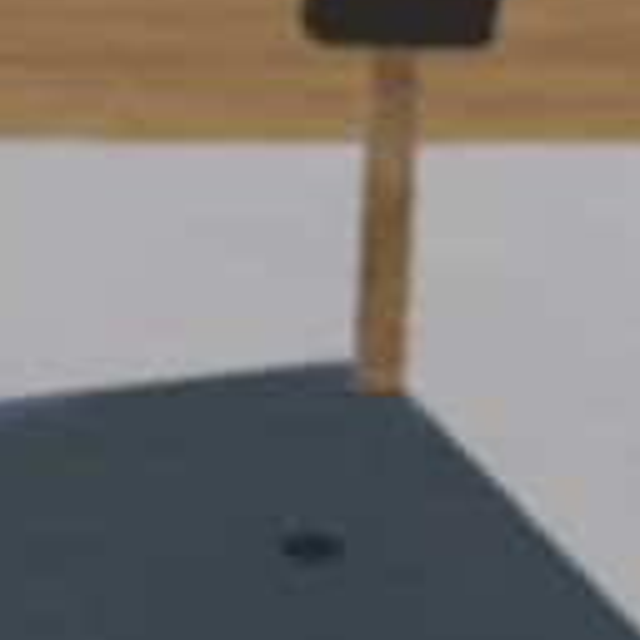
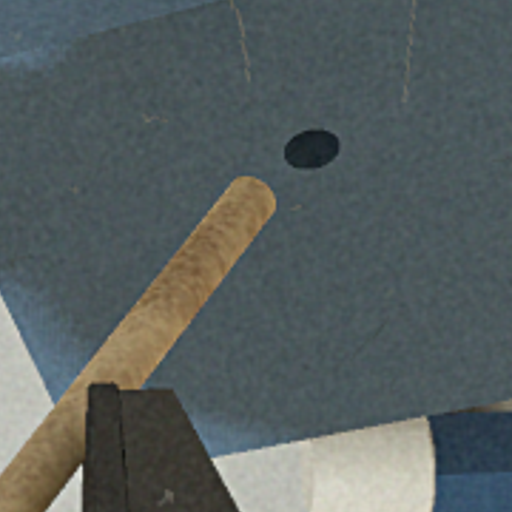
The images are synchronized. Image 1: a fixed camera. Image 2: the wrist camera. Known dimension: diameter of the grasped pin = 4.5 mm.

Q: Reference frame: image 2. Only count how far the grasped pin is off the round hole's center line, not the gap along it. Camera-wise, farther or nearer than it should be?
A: Nearer

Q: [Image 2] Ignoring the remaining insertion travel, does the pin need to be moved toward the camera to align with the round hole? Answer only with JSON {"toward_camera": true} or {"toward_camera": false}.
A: {"toward_camera": false}

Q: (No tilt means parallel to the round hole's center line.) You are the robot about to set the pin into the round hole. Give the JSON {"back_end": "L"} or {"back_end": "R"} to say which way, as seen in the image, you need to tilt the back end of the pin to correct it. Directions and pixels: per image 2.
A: {"back_end": "R"}

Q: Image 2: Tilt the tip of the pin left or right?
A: Left

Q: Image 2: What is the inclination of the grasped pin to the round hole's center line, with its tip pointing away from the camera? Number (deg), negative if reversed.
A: +12

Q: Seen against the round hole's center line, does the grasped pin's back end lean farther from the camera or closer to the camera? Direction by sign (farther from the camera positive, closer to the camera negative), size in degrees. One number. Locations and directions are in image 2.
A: -12
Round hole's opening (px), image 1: (312, 548)
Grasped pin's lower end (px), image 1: (378, 391)
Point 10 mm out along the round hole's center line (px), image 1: (320, 442)
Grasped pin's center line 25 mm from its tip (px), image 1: (392, 106)
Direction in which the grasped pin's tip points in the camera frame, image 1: [-0.04, 0.97, -0.22]
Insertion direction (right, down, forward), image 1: [-0.09, 0.93, 0.35]
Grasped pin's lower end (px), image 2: (254, 195)
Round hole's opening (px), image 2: (311, 149)
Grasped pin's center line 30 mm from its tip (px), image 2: (83, 415)
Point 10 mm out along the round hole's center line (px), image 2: (326, 226)
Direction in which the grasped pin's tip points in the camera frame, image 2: [0.54, -0.64, 0.54]
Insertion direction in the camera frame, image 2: [-0.01, -0.79, 0.61]
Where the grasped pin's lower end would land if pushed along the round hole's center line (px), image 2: (240, 108)
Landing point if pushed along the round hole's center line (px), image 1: (368, 509)
